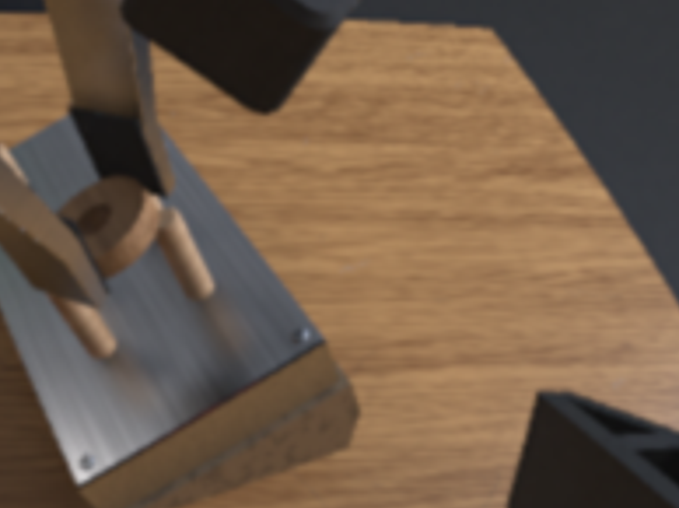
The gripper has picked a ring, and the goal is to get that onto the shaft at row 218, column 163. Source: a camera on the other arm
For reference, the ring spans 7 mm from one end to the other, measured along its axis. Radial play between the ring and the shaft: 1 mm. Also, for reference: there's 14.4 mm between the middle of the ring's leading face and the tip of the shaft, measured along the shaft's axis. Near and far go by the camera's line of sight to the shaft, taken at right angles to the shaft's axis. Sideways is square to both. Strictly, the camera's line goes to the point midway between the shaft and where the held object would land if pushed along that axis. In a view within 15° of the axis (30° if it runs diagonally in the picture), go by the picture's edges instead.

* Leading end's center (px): (108, 239)
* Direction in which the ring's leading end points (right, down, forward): [0.51, 0.64, 0.58]
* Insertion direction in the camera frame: [0.36, 0.62, 0.70]
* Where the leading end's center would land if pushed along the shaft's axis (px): (128, 273)
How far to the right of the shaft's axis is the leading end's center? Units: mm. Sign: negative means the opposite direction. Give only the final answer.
-15
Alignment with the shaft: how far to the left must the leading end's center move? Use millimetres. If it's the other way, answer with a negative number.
-15
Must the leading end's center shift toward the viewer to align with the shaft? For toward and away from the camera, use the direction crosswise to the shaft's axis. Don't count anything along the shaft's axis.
No
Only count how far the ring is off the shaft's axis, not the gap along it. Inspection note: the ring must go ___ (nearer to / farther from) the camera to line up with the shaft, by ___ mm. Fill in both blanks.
Farther from, 12 mm
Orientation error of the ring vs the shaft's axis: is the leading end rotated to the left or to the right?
Right
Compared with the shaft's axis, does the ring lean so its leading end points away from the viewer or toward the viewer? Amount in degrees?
9.0° toward
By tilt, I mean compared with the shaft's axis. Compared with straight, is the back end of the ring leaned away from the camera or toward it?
Away from the camera
